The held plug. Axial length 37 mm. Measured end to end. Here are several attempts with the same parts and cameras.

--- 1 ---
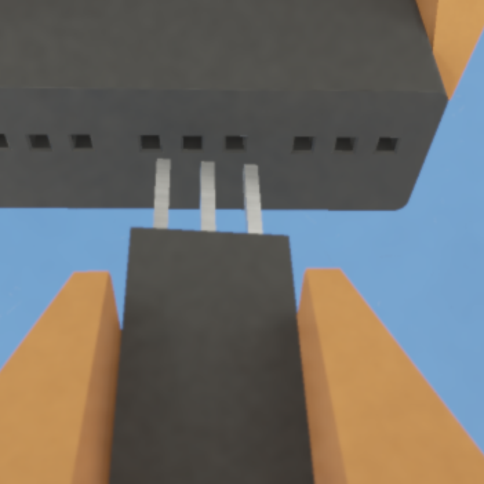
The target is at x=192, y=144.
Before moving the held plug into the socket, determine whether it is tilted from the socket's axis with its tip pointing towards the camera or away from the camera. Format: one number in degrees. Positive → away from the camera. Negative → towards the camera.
-0.6

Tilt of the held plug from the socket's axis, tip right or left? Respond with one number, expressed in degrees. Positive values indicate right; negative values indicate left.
-1.4

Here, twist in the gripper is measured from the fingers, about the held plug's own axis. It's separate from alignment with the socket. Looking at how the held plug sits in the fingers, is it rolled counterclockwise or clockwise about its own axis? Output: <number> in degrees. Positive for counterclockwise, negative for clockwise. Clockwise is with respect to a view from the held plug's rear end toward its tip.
-6.2

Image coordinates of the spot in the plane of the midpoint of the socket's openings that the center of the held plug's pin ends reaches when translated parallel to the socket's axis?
x=207, y=144

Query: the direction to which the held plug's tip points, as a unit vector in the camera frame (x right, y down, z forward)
[-0.02, -0.81, 0.58]

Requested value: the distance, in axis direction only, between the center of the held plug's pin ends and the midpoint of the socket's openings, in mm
4

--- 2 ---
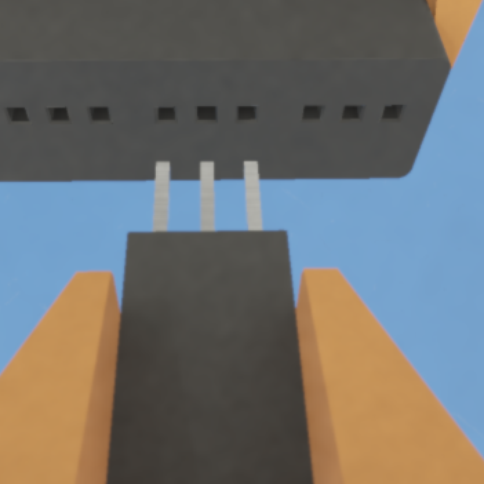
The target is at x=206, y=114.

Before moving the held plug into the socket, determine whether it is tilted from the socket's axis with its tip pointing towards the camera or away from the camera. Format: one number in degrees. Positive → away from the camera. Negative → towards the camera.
0.0

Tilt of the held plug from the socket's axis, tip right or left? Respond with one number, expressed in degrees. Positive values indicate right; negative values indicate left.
0.0

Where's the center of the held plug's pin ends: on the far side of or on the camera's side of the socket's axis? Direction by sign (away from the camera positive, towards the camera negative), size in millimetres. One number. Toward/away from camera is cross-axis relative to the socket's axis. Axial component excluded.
0

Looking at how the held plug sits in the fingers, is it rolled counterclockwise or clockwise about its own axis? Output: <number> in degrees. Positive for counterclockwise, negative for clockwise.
0.0

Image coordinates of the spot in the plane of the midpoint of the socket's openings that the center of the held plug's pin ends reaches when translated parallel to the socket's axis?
x=206, y=114

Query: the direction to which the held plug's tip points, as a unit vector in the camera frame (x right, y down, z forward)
[-0.02, -0.81, 0.58]

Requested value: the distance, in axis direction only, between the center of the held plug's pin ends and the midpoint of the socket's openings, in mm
9

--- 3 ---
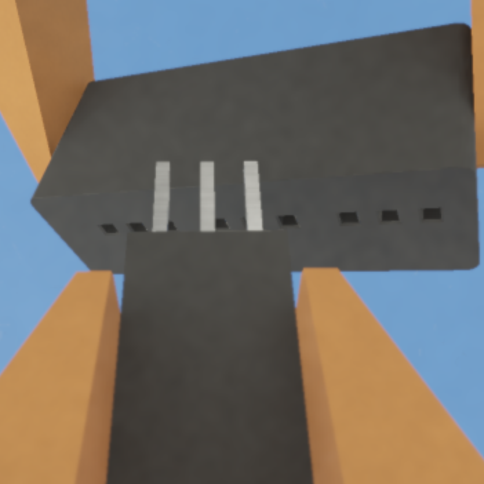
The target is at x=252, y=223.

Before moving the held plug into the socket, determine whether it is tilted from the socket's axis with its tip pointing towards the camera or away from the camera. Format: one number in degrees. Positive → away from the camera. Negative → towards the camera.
+3.5

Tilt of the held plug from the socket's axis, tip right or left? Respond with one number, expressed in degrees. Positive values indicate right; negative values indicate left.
-12.9

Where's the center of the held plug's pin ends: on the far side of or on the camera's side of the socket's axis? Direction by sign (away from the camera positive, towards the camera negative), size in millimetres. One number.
-13

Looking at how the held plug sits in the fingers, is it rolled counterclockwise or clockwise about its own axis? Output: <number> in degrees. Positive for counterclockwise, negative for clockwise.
0.0

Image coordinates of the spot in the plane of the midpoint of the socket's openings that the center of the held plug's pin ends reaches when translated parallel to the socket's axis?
x=213, y=146

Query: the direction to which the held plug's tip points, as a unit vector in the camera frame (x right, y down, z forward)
[-0.02, -0.81, 0.58]

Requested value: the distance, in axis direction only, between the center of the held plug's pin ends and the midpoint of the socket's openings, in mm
3

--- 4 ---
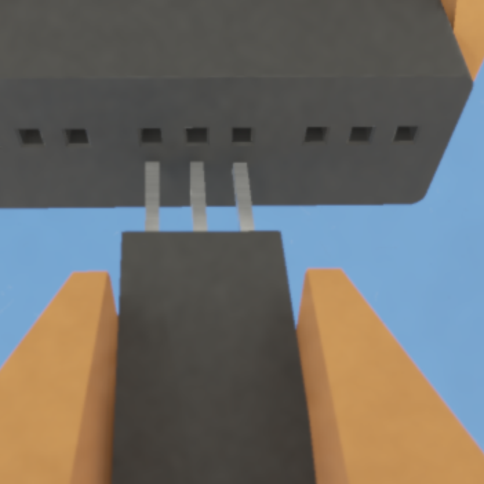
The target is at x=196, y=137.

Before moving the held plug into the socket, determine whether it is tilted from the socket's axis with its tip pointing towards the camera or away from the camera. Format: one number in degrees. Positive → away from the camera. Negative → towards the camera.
+0.1

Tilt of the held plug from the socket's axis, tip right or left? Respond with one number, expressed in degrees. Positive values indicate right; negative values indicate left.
-2.5

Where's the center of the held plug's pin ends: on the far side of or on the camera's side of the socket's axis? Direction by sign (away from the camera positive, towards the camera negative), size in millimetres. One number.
+4

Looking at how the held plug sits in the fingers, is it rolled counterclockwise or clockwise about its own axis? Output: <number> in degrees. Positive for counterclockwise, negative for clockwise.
-3.9

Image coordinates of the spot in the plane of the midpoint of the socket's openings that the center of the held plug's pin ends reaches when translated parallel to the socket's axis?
x=196, y=164

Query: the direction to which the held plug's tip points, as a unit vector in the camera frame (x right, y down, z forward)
[-0.07, -0.81, 0.58]

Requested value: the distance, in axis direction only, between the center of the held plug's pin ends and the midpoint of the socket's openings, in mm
0

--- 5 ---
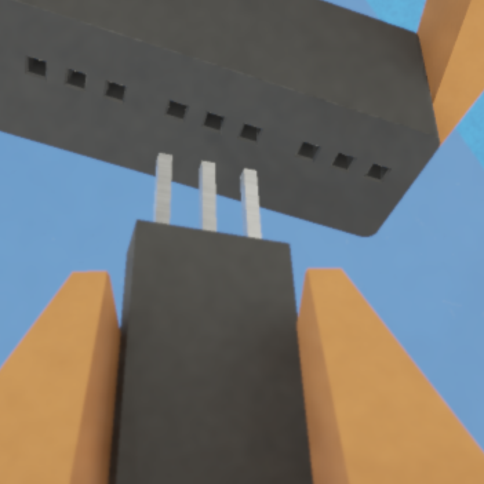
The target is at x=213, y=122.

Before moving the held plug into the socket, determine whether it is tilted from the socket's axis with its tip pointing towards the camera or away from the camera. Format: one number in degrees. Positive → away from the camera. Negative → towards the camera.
-5.2

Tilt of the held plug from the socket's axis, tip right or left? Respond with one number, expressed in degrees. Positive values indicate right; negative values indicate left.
-8.8

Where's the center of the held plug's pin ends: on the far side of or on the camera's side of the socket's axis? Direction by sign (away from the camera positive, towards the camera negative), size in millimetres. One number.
-2

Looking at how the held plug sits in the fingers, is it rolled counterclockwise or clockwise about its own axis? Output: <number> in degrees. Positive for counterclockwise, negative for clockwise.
-15.8

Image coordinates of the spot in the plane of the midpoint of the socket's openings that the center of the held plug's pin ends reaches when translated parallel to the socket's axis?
x=218, y=110

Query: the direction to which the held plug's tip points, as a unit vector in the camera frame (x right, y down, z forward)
[-0.02, -0.81, 0.58]

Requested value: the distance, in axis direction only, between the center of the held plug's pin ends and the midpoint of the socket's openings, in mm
11

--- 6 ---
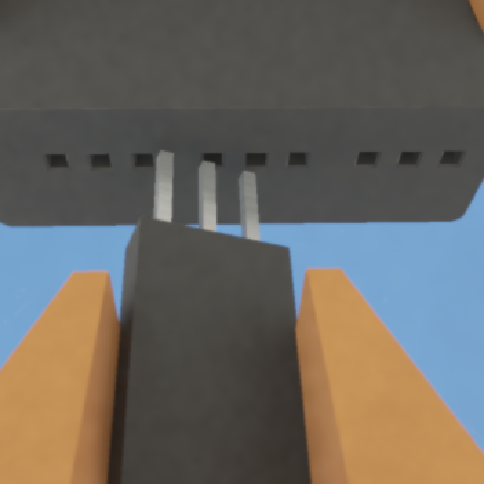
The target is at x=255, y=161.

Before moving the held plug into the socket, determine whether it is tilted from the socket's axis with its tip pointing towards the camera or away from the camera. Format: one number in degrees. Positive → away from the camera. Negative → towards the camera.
0.0

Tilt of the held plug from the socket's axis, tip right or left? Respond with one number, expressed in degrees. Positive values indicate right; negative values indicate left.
0.0

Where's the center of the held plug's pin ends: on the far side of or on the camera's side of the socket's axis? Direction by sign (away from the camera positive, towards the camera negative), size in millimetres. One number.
-1

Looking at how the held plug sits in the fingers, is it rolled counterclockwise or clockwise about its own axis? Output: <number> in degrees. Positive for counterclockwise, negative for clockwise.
-20.6

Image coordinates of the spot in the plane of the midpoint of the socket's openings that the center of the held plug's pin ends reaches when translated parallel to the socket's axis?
x=206, y=159

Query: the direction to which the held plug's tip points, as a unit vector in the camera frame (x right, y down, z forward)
[-0.02, -0.81, 0.58]

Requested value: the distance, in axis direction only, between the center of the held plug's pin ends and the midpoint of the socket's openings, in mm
1

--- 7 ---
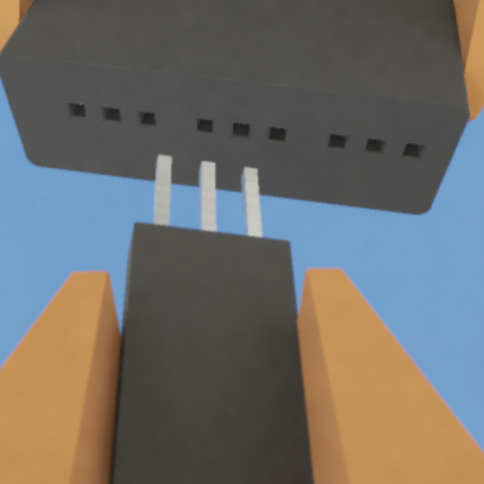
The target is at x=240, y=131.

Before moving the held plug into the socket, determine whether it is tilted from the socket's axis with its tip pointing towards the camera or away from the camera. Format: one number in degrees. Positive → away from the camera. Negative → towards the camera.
-1.1

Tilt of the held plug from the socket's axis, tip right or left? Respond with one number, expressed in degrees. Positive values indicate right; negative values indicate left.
-10.7

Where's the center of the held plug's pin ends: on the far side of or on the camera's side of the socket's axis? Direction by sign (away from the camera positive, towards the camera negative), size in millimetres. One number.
-6

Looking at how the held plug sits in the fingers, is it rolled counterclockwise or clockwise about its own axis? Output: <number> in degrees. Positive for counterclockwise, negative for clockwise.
-12.7

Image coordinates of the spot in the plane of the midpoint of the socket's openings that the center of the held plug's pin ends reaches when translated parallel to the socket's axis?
x=225, y=93

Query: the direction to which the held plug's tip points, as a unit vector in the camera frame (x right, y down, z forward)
[-0.02, -0.81, 0.58]

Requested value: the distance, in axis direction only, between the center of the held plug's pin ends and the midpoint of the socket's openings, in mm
14

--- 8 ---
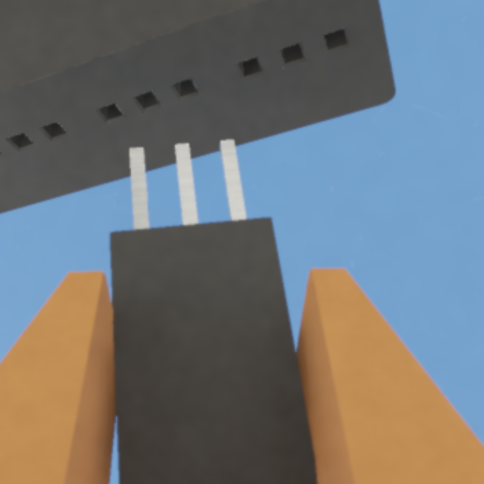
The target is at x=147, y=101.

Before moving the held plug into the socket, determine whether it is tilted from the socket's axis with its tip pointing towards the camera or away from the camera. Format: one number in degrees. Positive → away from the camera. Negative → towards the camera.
-3.5

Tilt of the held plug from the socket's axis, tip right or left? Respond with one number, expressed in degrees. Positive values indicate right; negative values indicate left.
-4.2

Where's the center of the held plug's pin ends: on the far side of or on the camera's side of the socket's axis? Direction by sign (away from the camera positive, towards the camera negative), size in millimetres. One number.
-2

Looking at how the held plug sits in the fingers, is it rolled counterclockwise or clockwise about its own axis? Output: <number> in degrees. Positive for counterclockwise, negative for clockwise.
-0.3

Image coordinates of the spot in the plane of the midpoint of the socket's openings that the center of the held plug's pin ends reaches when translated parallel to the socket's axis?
x=181, y=91

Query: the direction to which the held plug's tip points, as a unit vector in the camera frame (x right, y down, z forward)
[-0.12, -0.88, 0.46]

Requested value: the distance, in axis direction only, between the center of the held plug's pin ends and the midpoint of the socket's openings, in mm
9
